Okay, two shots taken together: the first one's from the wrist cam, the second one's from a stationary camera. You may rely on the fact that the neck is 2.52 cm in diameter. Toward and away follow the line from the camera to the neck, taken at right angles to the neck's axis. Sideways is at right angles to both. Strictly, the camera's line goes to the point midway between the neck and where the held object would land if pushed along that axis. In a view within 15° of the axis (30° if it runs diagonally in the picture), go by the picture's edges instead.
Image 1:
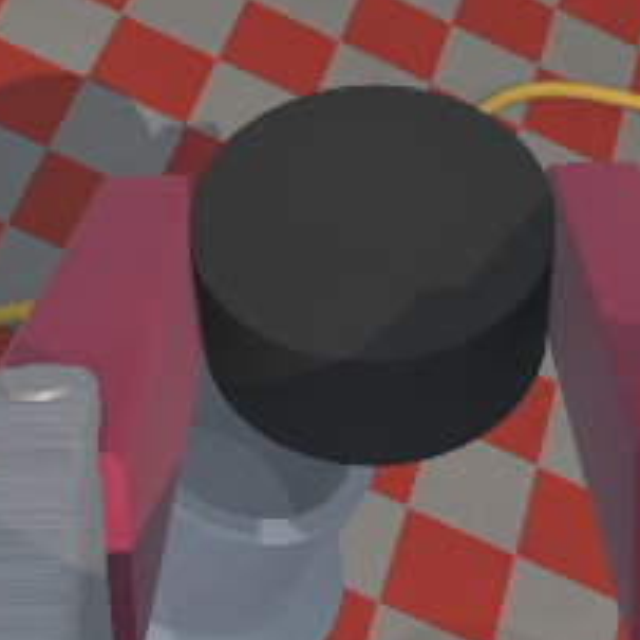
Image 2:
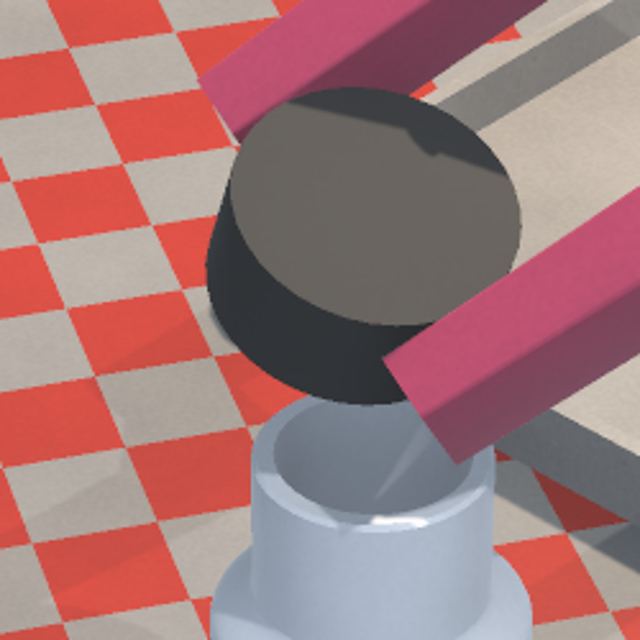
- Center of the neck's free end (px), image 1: [248, 421]
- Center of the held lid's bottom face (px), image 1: [374, 326]
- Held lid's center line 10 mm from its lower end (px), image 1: [372, 249]
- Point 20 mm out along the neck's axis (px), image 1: [321, 288]
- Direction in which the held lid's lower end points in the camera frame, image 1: [0.02, 0.63, 0.78]
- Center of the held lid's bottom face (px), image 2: [347, 287]
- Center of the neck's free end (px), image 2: [373, 453]
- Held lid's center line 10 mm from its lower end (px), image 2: [367, 228]
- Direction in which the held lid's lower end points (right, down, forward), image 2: [-0.16, 0.58, 0.80]
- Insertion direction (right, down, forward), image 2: [0.03, 0.82, 0.57]
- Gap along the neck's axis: 17.3 mm
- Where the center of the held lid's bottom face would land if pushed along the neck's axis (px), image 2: [346, 423]
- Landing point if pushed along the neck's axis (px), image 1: [308, 437]
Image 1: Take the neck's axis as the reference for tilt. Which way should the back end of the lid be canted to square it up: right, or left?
It should be canted right.
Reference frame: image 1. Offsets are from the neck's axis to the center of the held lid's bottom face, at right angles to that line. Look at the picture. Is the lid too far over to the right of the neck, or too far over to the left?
right
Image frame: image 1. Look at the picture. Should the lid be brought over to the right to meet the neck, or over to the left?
left
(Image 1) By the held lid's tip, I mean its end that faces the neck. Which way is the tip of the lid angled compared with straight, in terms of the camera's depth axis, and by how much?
Away from the camera, 9°
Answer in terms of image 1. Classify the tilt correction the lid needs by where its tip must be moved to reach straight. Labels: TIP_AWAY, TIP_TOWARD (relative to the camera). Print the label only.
TIP_TOWARD
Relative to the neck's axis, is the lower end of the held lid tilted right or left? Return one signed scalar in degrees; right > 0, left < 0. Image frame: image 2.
-12
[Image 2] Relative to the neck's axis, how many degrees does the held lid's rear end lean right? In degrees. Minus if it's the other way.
12
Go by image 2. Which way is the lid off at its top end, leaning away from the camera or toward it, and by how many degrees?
Toward the camera, 19°
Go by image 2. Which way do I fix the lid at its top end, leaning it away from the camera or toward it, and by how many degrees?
Away from the camera, 19°
